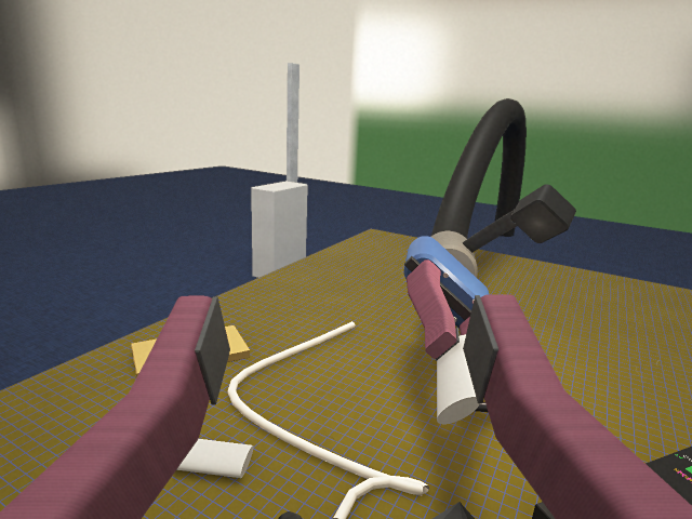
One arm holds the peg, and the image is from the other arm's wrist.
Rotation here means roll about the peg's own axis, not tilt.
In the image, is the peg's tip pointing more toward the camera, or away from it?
toward

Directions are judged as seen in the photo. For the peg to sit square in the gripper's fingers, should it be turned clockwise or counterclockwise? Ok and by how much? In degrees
8 degrees counterclockwise

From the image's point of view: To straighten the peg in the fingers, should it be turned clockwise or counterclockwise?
counterclockwise

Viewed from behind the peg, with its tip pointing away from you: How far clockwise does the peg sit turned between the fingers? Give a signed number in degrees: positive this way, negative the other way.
-8
